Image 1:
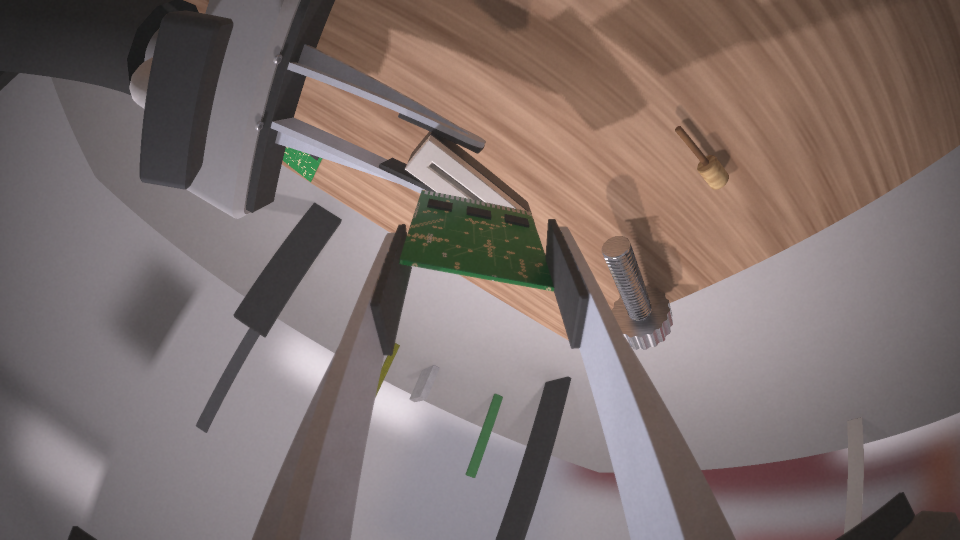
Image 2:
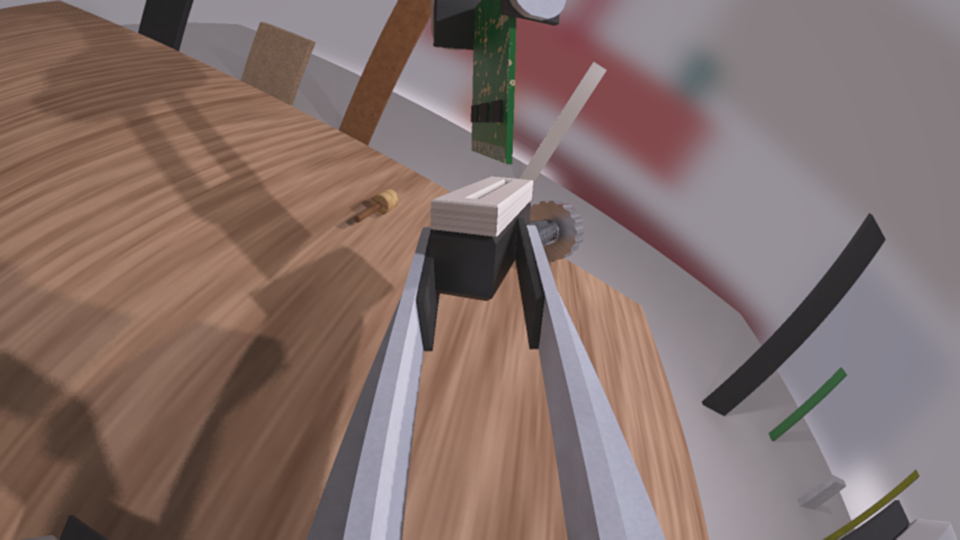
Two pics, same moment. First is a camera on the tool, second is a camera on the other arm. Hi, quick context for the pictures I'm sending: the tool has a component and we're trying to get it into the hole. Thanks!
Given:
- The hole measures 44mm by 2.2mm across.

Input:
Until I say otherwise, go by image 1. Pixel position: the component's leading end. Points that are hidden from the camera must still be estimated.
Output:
(476, 202)
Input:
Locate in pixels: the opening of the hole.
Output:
(472, 196)
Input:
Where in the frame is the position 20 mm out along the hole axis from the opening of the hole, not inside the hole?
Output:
(473, 219)
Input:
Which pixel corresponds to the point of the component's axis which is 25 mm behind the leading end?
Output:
(477, 231)
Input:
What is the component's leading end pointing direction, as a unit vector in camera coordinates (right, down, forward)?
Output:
[-0.03, -0.54, 0.84]
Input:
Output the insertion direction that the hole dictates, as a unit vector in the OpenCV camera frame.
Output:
[-0.05, -0.57, 0.82]
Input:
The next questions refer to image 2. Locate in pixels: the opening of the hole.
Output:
(493, 187)
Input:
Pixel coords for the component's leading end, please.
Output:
(488, 156)
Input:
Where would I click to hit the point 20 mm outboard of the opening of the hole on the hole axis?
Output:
(497, 119)
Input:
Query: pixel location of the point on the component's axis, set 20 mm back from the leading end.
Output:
(489, 88)
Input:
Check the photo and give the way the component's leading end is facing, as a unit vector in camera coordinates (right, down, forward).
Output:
[-0.02, 0.93, 0.37]
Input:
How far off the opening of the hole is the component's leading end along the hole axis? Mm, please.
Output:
9.1 mm
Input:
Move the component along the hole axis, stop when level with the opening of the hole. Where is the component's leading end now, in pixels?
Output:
(486, 186)
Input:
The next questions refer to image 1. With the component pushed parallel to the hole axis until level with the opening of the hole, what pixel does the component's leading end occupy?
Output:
(476, 192)
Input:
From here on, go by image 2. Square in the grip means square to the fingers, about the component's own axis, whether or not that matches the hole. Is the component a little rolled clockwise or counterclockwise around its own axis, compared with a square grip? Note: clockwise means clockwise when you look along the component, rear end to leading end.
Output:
Clockwise
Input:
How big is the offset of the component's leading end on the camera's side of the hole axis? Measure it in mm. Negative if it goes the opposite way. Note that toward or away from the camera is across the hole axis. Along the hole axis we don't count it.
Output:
-0.4
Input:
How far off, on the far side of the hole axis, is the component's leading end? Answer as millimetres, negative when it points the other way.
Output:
0.4
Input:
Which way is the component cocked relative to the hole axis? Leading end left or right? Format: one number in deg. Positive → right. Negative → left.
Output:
2
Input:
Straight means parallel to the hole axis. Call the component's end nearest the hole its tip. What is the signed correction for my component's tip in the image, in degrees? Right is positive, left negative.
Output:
-2°
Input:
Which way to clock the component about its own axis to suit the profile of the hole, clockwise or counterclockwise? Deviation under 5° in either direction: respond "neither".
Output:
Clockwise
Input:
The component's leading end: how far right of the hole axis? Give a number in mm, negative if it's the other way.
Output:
-2.2
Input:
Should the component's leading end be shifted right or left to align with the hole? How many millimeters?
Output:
Right, 2.2 mm
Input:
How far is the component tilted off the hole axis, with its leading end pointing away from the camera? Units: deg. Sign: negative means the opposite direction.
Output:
2
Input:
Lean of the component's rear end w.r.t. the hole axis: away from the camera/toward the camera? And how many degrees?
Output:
Toward, 2°
